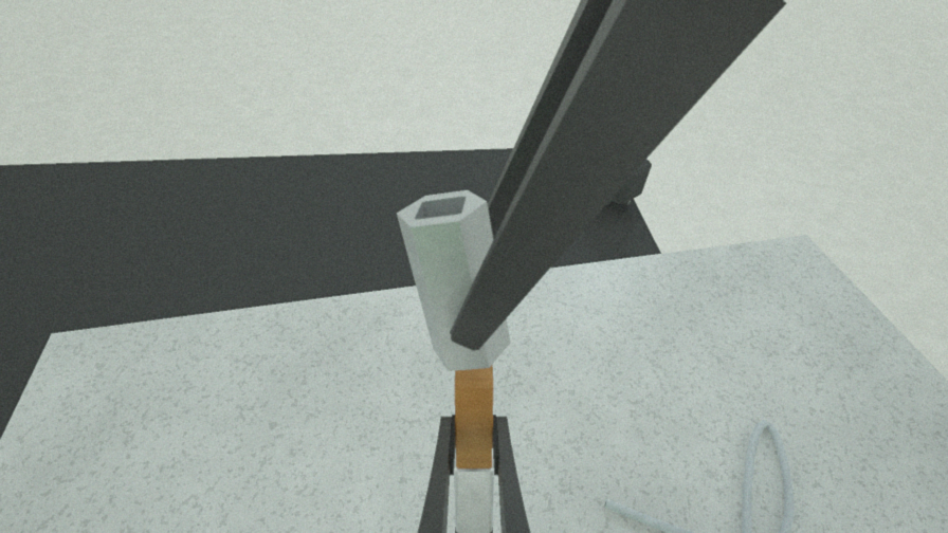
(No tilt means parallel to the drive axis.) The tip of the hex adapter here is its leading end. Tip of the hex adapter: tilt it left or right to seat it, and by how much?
Left by 10°
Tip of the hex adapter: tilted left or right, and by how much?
Right by 10°
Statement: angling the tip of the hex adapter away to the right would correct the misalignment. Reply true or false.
false
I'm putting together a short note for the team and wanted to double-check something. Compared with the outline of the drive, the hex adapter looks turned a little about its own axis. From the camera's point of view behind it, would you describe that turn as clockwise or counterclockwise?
Clockwise
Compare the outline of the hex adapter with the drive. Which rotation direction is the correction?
Counterclockwise
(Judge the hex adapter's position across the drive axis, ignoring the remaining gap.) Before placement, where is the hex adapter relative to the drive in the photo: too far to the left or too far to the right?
It's too far to the left.
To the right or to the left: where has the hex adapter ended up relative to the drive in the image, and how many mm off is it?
To the left, 0.8 mm
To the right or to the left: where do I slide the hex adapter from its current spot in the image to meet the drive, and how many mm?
To the right, 0.8 mm
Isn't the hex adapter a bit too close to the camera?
No
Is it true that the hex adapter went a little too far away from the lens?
Yes
